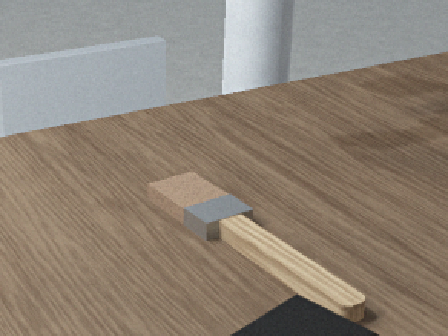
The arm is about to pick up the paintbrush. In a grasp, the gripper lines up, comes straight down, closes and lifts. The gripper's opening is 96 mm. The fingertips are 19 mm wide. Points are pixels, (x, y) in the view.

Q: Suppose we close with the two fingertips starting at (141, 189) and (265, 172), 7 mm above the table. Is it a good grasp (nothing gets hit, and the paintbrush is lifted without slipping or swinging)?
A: Yes.
